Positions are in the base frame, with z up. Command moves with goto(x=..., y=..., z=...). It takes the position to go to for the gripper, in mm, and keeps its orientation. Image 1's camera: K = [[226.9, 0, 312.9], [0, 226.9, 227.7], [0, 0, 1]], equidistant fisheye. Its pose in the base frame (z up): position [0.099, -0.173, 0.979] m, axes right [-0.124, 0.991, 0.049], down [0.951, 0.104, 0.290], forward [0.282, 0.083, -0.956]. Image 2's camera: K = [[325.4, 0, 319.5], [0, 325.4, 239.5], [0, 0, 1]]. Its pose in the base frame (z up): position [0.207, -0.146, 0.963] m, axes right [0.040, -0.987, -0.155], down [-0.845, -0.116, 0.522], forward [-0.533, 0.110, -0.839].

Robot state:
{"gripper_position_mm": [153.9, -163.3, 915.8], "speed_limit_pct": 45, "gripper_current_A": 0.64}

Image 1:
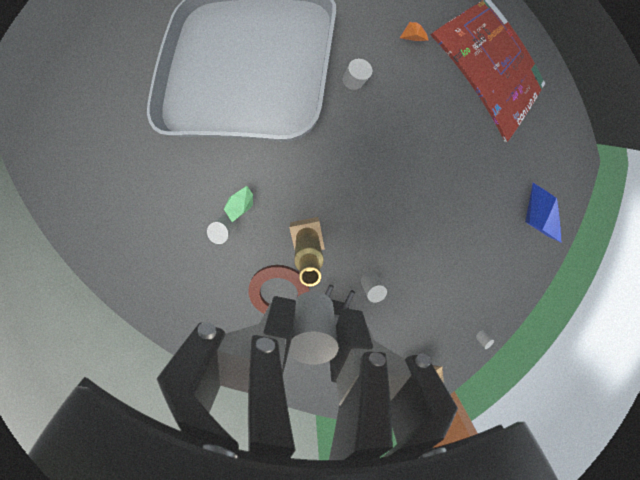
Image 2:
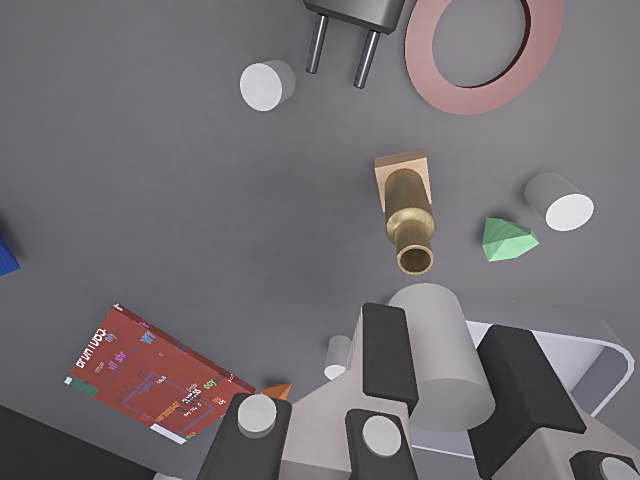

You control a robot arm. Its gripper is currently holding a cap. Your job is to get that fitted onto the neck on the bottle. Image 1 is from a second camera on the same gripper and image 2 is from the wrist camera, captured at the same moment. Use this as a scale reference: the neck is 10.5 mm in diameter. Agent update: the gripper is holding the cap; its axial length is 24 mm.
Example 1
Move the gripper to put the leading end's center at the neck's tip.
goto(x=152.1, y=-163.9, z=893.8)
